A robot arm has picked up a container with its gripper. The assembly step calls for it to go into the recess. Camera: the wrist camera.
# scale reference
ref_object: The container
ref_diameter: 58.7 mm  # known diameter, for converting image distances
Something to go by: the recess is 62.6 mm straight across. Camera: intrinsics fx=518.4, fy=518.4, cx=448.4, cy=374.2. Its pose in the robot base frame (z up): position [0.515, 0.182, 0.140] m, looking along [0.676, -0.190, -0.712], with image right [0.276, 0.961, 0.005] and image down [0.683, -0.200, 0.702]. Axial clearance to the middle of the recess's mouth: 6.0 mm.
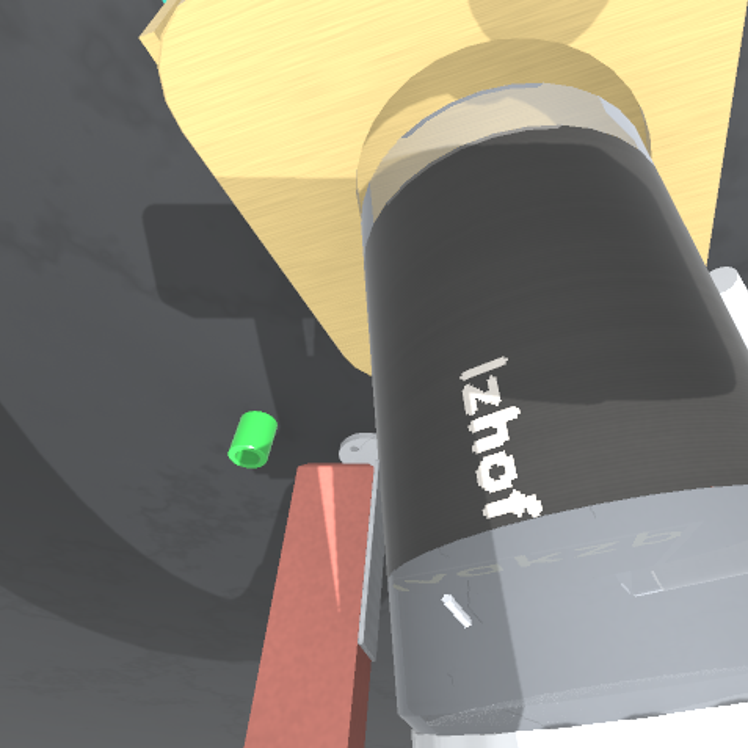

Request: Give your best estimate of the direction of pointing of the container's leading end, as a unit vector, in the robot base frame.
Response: [-0.29, -0.05, -0.96]
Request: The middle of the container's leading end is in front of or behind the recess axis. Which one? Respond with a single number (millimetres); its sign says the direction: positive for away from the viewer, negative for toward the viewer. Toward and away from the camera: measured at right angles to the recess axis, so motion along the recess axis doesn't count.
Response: -0.4
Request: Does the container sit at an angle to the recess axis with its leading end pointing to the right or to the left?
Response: Left
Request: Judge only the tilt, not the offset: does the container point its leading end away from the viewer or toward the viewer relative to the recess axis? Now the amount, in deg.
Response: 8° toward
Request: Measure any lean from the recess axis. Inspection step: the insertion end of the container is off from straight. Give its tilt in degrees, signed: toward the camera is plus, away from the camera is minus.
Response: 8°
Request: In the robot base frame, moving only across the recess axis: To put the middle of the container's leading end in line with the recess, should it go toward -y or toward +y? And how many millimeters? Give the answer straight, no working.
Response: 0.6 mm +y
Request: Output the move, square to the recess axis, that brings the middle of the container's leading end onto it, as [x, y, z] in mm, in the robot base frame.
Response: [0.4, 0.6, -0.1]
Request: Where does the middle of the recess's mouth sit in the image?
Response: (502, 199)
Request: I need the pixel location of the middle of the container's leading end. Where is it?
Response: (502, 215)
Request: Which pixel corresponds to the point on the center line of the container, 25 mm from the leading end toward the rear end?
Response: (527, 311)
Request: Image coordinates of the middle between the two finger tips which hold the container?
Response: (581, 479)
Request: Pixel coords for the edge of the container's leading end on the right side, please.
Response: (634, 179)
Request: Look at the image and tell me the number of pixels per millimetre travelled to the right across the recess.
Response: 4.7
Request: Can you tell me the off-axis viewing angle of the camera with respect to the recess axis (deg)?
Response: 35
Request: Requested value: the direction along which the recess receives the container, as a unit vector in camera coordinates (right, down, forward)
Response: [-0.05, -0.80, 0.60]
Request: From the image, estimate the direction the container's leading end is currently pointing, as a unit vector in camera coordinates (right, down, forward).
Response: [-0.14, -0.86, 0.49]
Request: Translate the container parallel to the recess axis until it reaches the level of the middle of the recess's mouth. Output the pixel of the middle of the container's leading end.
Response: (499, 198)
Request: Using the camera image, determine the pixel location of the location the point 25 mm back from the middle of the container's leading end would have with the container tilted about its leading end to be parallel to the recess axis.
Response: (517, 300)
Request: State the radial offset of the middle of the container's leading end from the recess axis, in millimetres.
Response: 0.7
